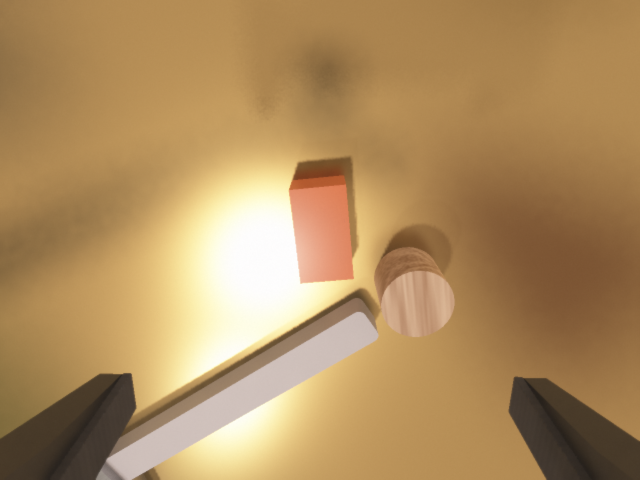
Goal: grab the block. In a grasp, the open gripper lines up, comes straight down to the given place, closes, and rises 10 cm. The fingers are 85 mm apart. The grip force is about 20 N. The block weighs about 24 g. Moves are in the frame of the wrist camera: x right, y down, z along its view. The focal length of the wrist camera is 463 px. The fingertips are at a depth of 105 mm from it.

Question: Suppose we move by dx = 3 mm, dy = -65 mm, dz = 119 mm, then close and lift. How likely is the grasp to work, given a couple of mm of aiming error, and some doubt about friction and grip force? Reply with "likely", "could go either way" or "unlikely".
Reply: likely
